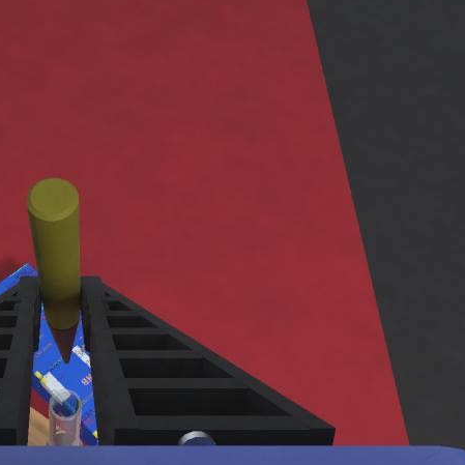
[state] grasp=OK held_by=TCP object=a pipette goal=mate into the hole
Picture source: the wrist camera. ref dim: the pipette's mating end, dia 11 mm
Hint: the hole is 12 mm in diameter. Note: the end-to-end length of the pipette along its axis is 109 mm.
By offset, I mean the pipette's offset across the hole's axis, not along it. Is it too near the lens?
No

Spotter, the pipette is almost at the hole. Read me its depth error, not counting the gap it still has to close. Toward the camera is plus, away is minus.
-1.0 mm

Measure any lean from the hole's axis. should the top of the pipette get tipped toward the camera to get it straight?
no

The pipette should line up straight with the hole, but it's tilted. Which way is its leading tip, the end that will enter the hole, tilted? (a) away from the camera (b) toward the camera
a
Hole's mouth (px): [65, 404]
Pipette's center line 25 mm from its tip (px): [64, 338]
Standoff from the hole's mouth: 38.2 mm
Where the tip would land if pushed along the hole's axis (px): [65, 402]
